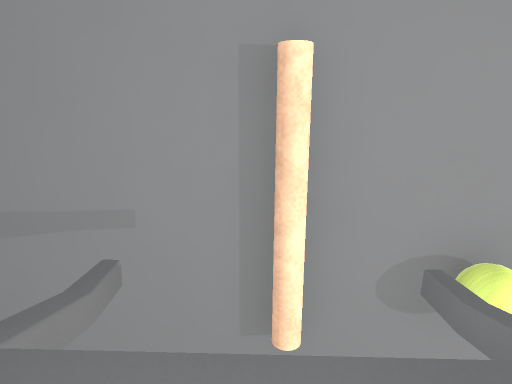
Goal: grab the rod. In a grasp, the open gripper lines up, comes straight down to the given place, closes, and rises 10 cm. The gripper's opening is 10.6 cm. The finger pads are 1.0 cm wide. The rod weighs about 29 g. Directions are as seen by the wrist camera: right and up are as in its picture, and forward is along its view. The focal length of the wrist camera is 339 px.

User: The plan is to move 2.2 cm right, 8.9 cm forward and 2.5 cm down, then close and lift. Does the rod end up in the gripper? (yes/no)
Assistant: yes
